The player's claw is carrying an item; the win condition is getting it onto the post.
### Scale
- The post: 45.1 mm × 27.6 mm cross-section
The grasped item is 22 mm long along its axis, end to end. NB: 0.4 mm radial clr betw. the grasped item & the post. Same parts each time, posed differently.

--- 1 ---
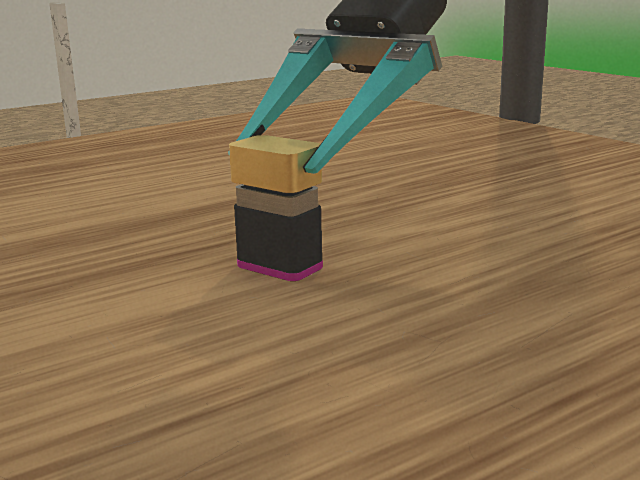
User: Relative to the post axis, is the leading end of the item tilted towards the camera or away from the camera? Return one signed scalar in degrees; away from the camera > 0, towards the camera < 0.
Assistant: 0
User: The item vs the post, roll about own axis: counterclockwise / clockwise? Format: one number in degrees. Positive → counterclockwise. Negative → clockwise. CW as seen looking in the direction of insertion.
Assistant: 0
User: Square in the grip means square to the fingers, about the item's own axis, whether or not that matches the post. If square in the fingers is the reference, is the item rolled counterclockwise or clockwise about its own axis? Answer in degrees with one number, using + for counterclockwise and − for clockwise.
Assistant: 1
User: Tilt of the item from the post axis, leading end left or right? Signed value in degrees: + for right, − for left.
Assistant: 0
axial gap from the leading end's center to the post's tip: 3.7 mm

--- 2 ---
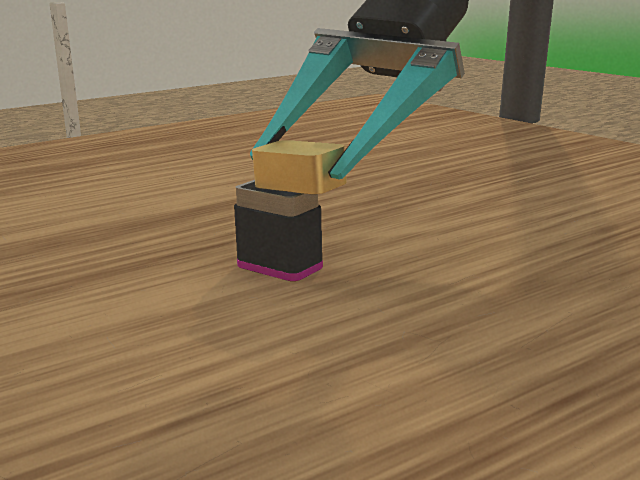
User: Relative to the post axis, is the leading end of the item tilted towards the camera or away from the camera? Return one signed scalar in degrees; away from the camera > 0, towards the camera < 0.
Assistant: -2
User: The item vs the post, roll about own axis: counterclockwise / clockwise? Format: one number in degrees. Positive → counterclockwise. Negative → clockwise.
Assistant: 0
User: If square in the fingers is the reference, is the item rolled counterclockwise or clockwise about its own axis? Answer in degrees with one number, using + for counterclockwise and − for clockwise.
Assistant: 0
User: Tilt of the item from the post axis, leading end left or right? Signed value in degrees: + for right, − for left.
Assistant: 2
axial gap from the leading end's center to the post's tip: 1.5 mm

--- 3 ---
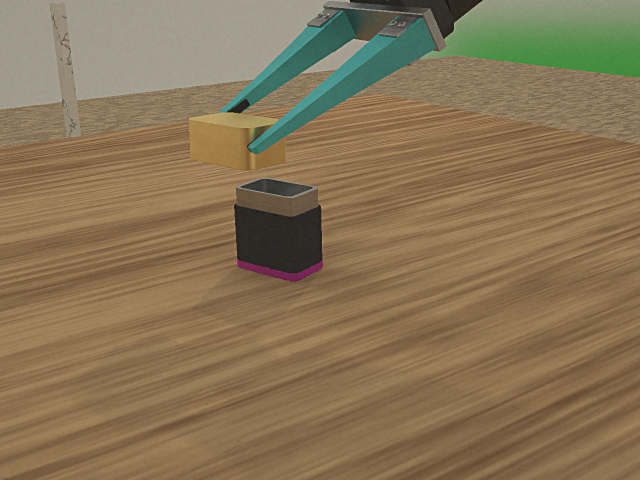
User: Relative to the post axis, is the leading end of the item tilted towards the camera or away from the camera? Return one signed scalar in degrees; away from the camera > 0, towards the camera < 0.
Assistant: -2
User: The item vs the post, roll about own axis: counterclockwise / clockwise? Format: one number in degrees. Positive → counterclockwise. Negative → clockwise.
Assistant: -5
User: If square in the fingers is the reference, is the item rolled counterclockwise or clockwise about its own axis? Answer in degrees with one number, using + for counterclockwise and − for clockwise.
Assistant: 20
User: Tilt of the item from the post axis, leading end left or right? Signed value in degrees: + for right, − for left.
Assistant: -1
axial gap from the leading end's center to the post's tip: 23.4 mm
